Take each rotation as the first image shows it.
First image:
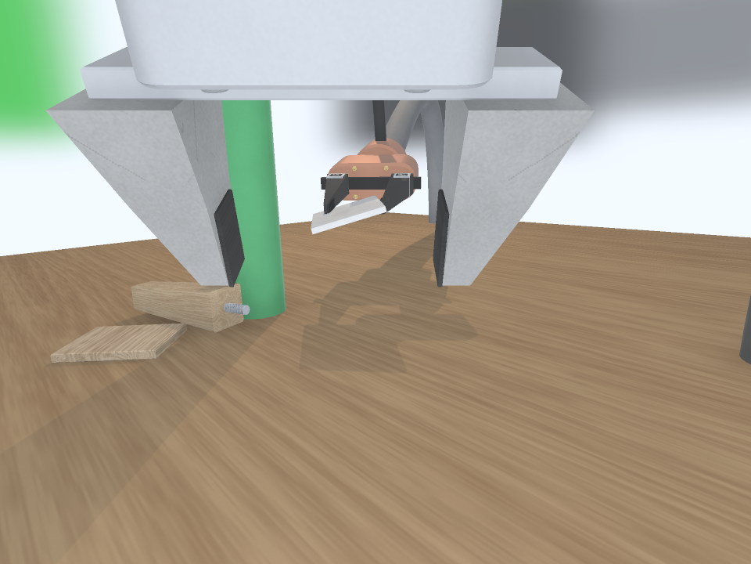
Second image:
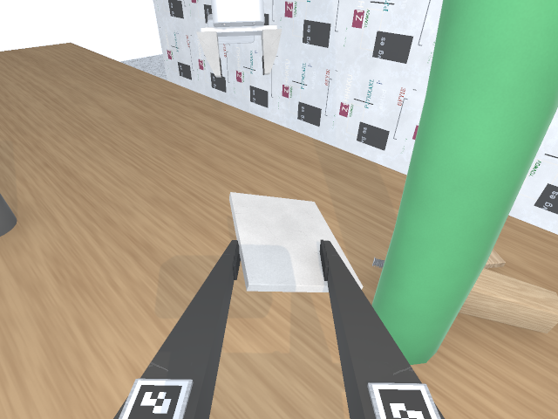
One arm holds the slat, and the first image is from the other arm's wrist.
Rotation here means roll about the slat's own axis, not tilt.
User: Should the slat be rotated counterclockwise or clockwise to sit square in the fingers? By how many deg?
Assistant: clockwise, 15°

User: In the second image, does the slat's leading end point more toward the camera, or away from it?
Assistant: away

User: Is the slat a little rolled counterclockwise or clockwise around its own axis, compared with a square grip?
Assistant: counterclockwise
